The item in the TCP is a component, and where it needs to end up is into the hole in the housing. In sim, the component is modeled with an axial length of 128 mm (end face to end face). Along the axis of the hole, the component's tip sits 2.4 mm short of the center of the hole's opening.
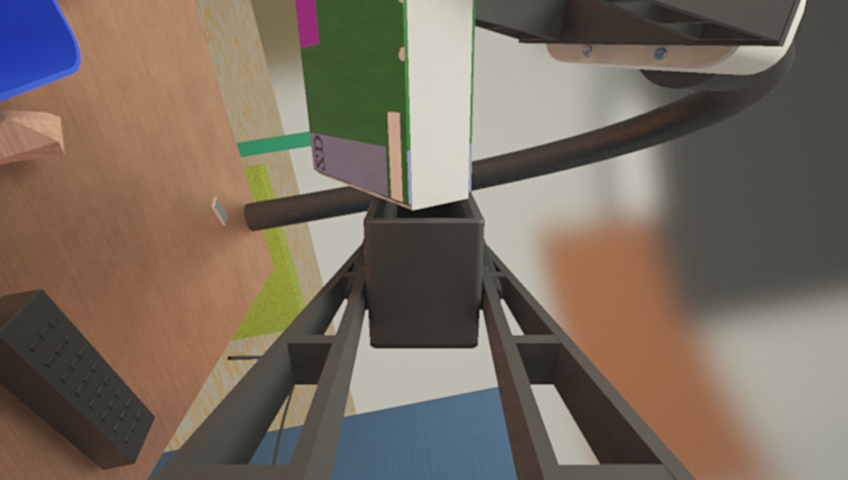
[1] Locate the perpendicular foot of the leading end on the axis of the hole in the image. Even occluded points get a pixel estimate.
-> [424, 181]
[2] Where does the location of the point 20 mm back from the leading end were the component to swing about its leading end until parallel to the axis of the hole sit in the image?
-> [379, 114]
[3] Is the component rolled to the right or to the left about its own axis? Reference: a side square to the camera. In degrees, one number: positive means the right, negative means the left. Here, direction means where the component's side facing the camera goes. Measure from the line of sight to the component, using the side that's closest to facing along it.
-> +30.0
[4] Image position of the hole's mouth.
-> [424, 189]
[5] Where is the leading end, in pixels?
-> [381, 183]
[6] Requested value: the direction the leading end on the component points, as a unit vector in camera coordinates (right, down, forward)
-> [0.02, 0.94, 0.35]
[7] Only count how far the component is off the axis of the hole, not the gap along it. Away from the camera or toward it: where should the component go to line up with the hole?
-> Away from it
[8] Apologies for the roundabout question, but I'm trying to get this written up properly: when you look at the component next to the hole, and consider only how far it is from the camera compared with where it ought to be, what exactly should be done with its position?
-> Move it farther from the camera
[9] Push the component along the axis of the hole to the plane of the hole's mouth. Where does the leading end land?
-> [381, 191]
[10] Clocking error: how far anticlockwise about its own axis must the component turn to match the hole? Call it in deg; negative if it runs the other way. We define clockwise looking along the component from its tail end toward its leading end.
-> -36.3
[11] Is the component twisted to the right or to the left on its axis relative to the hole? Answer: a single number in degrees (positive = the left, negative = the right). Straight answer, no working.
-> -36.3
